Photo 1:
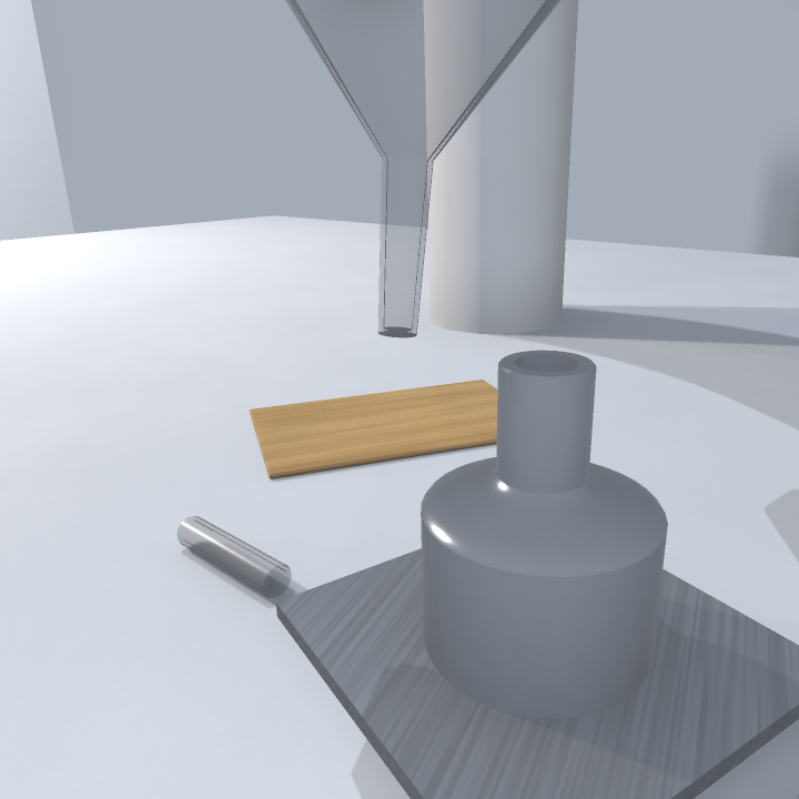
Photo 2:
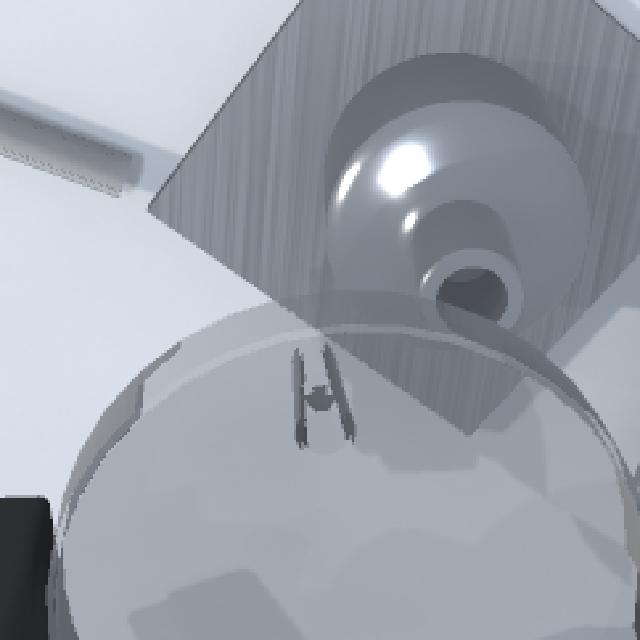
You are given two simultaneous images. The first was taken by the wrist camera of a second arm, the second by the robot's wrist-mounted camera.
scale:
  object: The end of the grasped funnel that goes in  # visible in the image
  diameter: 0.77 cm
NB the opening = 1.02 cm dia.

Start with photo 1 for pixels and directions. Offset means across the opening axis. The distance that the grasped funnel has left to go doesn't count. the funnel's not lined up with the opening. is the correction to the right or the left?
to the right

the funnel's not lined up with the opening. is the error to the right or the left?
to the left

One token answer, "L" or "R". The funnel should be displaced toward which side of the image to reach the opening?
R

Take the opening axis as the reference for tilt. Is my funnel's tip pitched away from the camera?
No.

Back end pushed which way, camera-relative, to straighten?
Toward the camera.

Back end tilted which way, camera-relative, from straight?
Away from the camera.

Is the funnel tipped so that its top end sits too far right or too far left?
right

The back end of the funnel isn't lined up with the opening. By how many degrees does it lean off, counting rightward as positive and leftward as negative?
+5°
